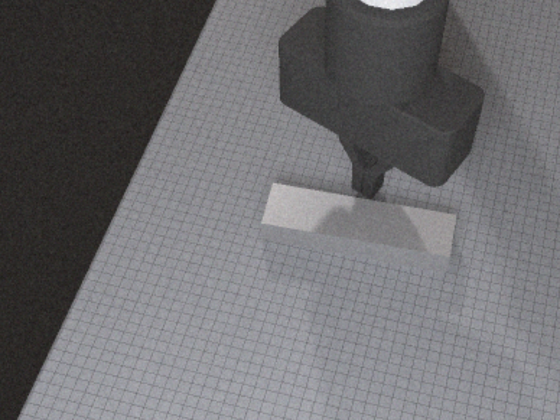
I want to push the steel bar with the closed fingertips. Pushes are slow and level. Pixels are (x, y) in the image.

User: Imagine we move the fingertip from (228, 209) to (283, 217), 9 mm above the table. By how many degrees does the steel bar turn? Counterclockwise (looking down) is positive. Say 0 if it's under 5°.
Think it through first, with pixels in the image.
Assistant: In the image, it goes mostly right.
The center of mass is at (358, 227).
The push's line passes through the center of mass.
Pushing right, through the center of mass, slides it with almost no turn.
Answer: 0
